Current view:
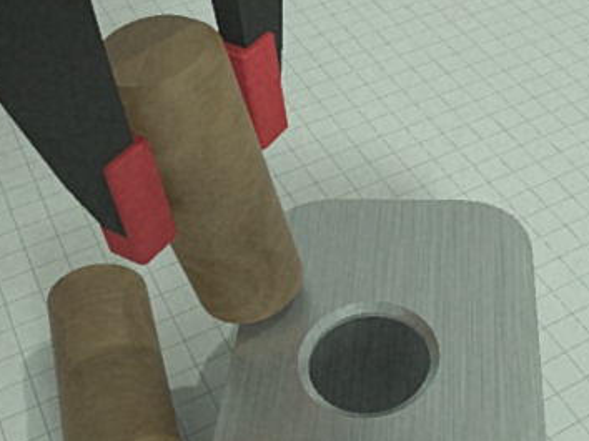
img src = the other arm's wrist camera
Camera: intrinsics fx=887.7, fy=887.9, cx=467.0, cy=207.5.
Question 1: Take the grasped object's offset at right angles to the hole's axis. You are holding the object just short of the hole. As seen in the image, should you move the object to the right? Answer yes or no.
Yes
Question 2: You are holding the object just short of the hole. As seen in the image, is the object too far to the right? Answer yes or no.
No
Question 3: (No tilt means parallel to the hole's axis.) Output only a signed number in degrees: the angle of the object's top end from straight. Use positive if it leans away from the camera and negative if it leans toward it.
-2
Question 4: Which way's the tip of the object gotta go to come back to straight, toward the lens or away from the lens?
Toward
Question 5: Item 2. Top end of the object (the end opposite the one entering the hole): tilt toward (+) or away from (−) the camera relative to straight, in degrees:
2°
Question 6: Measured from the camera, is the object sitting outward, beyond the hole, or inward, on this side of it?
Outward
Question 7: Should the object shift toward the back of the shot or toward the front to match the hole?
Toward the front
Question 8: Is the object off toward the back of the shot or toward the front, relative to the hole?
Toward the back
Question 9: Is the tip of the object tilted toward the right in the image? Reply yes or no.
yes
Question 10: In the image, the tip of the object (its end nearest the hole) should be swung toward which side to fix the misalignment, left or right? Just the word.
left
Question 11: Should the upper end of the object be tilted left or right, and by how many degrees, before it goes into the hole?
Right, 6 degrees
